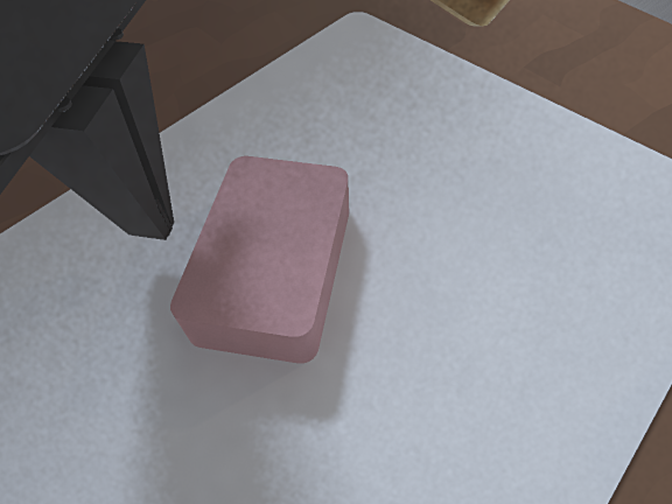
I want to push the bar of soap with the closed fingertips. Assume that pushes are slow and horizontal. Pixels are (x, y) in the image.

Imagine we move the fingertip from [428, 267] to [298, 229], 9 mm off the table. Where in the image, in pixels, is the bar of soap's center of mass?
[271, 252]

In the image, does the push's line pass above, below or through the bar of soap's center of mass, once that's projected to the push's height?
Above it

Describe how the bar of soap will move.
It slides, and turns counterclockwise by about 20° (seen from above).
